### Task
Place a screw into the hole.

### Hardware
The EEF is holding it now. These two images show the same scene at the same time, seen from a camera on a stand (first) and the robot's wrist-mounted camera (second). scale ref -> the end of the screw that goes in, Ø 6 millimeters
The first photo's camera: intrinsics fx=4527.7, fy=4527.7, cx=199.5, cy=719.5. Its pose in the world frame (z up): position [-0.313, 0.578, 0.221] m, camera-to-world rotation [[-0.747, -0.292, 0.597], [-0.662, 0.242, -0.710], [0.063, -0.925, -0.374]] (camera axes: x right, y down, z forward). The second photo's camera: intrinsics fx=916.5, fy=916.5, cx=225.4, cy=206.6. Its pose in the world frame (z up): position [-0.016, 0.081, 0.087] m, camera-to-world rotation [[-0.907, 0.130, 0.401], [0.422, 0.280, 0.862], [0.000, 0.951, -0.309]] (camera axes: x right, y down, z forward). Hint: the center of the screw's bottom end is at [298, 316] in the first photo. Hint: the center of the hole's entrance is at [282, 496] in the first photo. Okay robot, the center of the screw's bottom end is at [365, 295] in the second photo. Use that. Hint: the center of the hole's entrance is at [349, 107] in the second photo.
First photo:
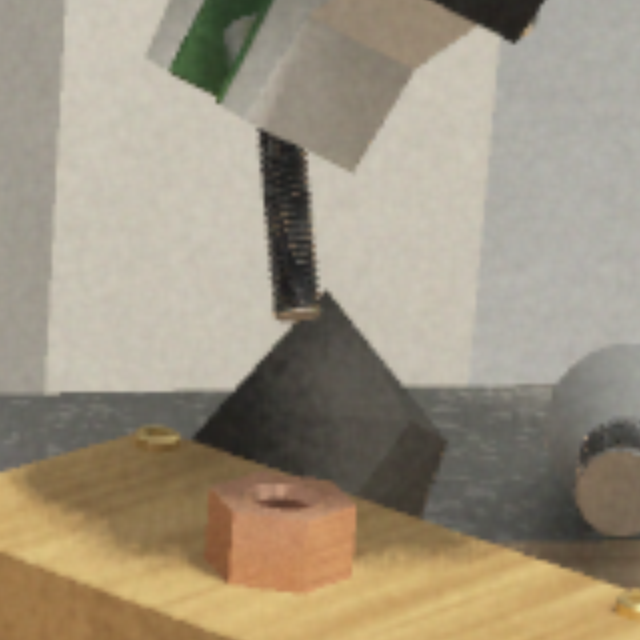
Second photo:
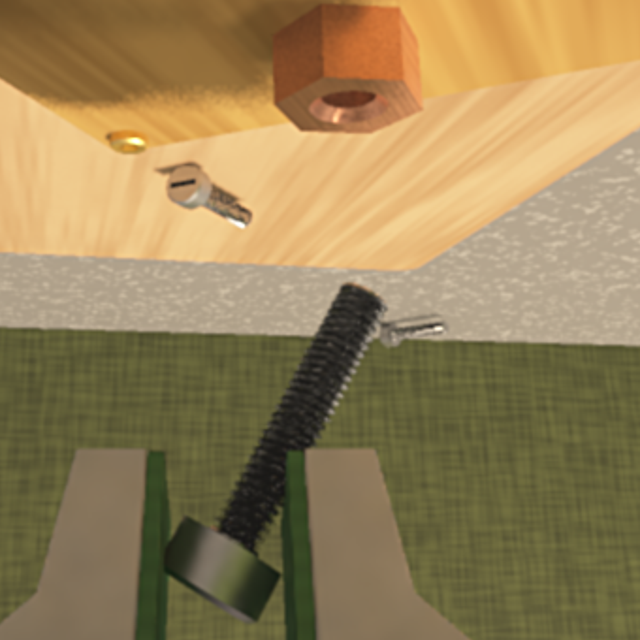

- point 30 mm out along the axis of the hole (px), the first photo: [300, 256]
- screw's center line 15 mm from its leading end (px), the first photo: [286, 193]
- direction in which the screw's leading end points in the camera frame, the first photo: [0.09, 0.99, -0.12]
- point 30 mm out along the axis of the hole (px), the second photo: [360, 359]
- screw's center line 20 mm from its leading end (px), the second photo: [280, 455]
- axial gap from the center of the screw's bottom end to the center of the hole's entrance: 23 mm
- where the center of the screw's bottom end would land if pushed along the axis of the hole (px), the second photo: [356, 108]
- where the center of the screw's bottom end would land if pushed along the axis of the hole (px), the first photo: [284, 498]
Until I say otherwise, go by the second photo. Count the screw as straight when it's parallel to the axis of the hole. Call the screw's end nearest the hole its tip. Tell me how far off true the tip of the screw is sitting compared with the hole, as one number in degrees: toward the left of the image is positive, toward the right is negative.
-29°
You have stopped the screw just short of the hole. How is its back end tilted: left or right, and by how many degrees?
Left, 29°
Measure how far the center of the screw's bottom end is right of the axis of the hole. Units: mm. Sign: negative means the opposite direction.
1
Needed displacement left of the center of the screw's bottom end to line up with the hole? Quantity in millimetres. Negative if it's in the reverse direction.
1
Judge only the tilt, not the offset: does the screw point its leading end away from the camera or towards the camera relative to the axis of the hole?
away
